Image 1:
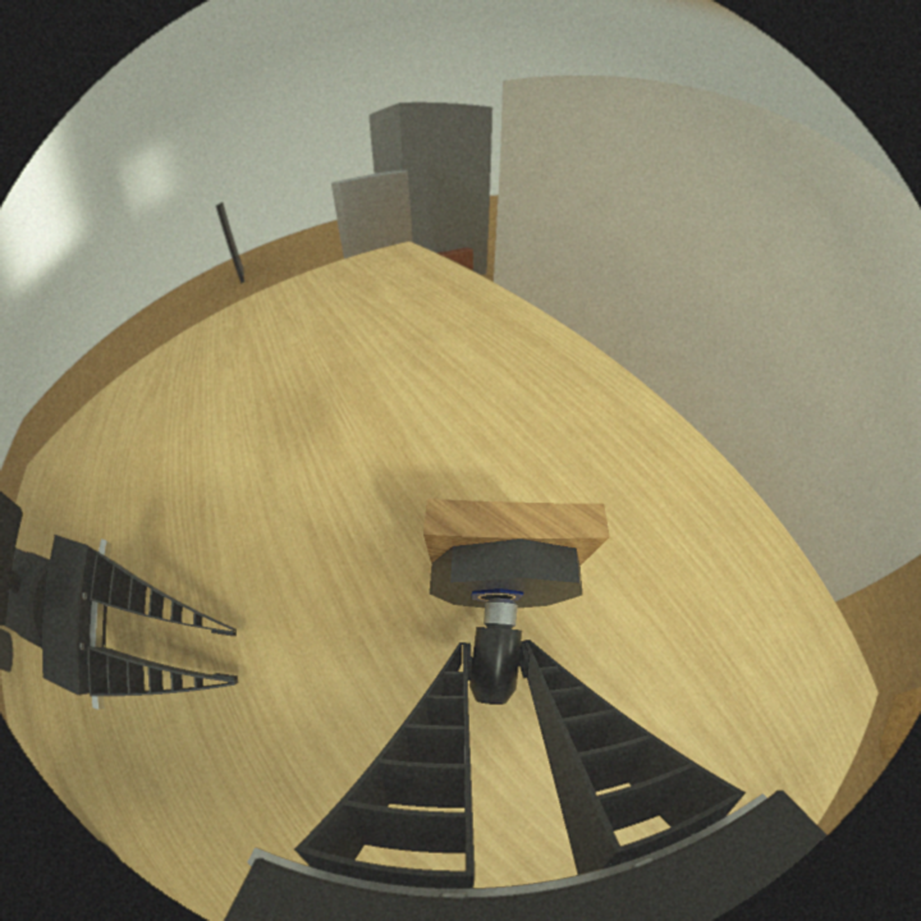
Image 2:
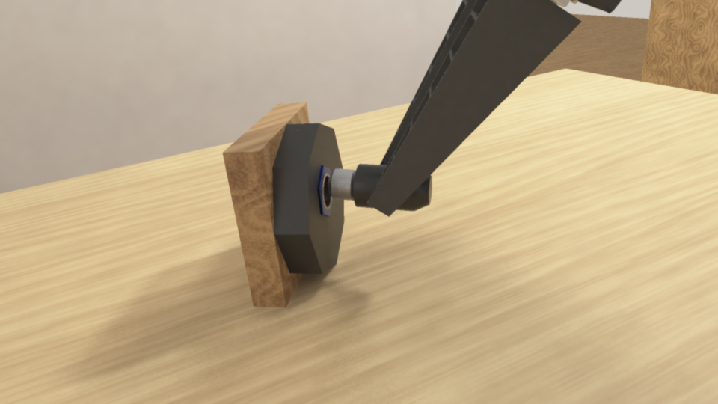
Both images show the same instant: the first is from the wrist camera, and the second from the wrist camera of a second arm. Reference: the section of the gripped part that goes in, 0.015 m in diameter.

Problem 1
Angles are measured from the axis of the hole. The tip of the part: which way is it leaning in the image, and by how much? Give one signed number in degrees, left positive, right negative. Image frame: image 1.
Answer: -4°

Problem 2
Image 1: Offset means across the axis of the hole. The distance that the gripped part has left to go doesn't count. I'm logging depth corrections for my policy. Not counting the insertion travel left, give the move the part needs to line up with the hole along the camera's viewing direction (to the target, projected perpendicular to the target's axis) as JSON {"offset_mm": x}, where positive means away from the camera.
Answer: {"offset_mm": 3}

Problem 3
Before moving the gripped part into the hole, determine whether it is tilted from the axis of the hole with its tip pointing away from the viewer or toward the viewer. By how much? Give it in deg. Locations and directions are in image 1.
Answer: 3 degrees toward

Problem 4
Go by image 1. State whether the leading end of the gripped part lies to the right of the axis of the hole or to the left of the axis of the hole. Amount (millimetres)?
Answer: 2 mm right

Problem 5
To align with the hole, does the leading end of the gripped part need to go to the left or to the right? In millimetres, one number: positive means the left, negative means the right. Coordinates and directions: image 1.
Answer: 2

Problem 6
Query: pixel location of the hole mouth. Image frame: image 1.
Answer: (496,597)

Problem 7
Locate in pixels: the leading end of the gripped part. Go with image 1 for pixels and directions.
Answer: (501,600)

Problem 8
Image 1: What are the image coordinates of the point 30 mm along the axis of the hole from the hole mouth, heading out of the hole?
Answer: (495,659)

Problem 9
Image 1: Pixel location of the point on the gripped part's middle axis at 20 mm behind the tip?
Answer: (497,641)

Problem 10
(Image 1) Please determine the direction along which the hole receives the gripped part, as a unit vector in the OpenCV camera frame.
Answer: [0.05, -0.82, 0.58]

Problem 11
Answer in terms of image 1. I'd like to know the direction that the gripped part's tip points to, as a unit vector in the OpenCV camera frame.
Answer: [0.12, -0.84, 0.52]

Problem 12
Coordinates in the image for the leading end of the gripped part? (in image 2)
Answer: (331,183)

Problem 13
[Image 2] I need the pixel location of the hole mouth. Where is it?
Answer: (327,191)

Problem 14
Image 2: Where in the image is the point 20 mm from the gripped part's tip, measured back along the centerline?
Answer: (370,186)

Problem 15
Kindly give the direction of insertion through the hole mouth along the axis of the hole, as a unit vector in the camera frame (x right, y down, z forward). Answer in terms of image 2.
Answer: [-0.98, 0.01, 0.19]

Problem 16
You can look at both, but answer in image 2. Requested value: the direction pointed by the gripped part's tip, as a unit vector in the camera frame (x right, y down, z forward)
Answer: [-0.97, -0.07, 0.23]

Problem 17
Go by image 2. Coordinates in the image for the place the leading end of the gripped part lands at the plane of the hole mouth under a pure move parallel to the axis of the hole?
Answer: (327,183)

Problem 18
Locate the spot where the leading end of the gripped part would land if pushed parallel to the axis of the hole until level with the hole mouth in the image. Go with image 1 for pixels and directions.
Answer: (501,596)
